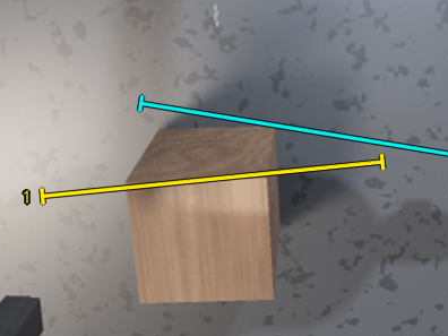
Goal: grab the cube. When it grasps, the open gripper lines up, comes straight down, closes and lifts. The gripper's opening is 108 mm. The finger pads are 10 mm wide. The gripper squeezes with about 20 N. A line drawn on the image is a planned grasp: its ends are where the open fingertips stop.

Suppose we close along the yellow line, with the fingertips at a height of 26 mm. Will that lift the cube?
Yes
